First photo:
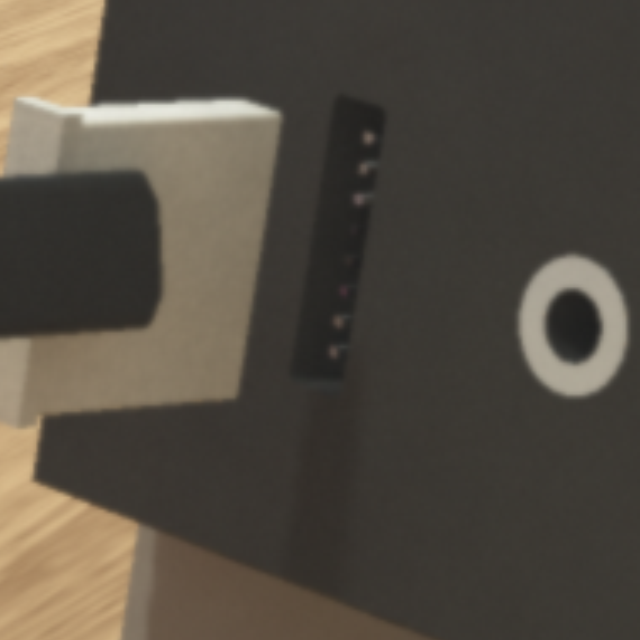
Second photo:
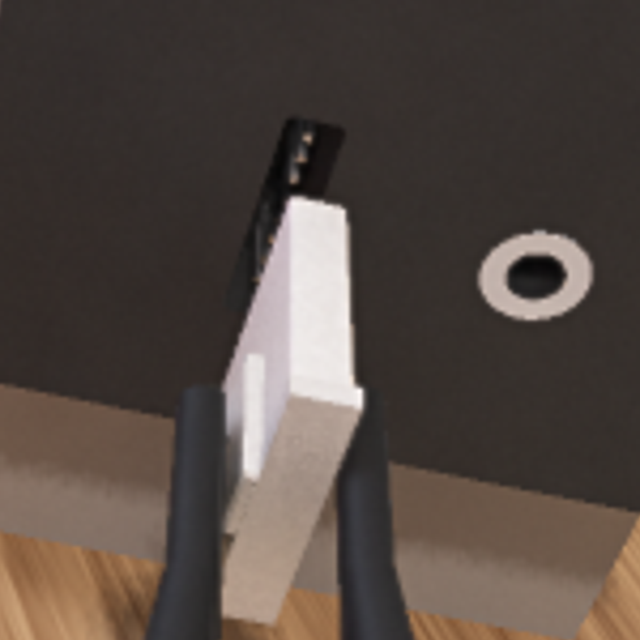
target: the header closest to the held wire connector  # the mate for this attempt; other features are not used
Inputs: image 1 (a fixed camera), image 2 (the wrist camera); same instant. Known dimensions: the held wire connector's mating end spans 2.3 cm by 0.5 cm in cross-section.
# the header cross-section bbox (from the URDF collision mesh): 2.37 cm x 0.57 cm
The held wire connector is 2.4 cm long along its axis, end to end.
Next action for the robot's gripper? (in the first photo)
It's lined up and straight, so guide it straight in.
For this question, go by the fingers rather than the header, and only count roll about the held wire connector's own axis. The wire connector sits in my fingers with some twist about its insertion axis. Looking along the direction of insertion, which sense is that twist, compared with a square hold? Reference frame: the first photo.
Clockwise
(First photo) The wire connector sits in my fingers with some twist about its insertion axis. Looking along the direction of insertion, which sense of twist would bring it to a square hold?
Counterclockwise
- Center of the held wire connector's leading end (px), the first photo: (238, 249)
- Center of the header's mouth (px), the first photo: (337, 246)
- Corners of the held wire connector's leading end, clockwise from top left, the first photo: (238, 98), (284, 113), (239, 399), (194, 383)
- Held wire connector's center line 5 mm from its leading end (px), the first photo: (193, 252)
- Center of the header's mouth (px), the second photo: (282, 221)
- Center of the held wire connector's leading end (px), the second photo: (282, 300)
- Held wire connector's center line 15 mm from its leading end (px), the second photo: (282, 427)
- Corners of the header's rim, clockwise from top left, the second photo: (287, 114), (348, 128), (278, 319), (221, 307)
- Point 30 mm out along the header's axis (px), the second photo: (281, 466)
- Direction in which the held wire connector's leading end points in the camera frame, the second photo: [0.00, -0.50, 0.87]
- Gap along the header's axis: 11.1 mm
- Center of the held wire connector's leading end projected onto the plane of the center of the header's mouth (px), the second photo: (283, 219)
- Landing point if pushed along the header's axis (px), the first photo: (338, 243)
